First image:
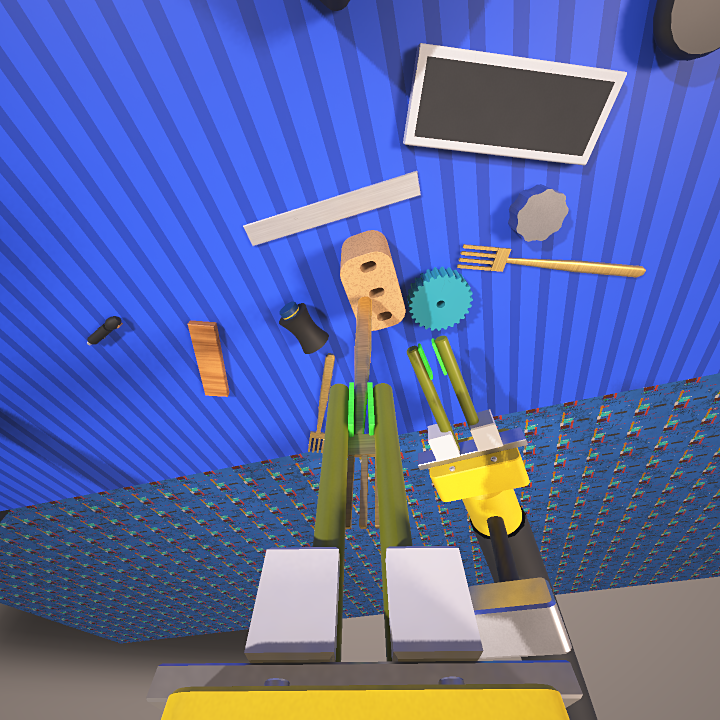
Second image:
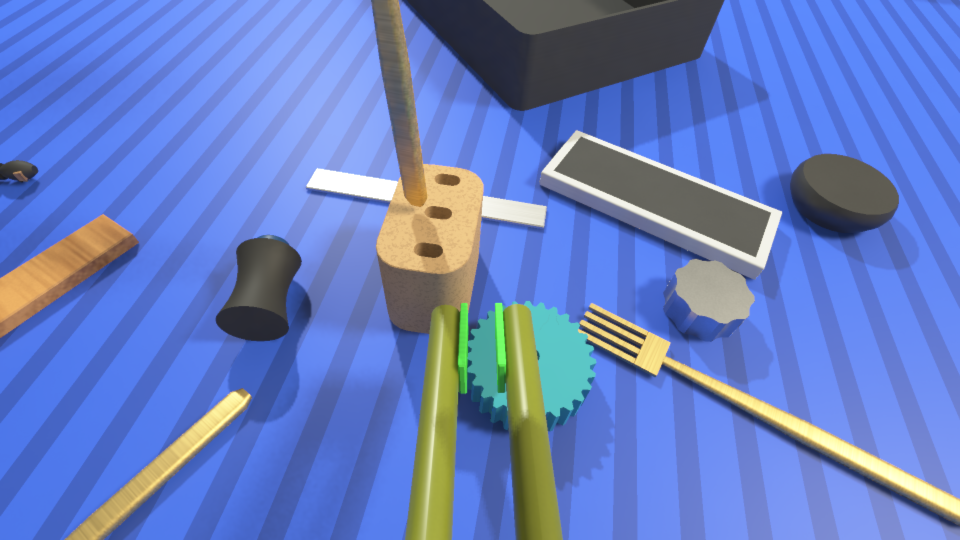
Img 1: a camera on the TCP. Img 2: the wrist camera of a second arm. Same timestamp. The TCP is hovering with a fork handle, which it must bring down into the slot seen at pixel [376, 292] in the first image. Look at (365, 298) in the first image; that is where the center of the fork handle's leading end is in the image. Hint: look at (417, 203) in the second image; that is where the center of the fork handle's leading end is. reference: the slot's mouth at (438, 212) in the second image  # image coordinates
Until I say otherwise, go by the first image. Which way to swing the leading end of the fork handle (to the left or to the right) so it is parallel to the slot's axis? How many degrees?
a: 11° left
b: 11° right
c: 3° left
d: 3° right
c
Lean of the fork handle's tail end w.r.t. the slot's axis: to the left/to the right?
left
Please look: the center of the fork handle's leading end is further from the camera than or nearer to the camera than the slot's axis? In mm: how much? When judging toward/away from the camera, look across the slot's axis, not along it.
further, 1.6 mm
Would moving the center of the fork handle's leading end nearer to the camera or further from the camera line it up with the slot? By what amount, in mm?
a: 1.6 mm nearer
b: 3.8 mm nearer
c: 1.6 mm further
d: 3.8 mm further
a
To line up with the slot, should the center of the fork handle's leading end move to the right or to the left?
right
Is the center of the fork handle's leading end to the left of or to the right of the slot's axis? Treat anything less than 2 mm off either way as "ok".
left
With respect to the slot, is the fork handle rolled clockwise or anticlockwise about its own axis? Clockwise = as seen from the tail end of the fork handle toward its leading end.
clockwise
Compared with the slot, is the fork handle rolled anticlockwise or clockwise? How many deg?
clockwise, 11°
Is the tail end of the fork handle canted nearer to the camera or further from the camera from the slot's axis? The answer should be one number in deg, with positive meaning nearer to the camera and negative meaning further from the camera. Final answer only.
-1
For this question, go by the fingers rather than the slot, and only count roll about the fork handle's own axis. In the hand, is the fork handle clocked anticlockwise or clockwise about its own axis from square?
anticlockwise
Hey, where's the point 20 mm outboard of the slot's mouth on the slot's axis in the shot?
(378, 306)
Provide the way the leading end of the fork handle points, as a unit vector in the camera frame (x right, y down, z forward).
[0.03, -0.64, 0.77]
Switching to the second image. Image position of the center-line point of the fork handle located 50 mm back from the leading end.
(399, 90)
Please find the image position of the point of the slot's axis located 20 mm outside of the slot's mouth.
(437, 174)
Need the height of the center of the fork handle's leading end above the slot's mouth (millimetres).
3.5 mm
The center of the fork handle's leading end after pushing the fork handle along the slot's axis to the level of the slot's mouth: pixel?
(417, 209)
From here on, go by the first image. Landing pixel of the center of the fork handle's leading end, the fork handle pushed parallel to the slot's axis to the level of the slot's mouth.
(364, 296)
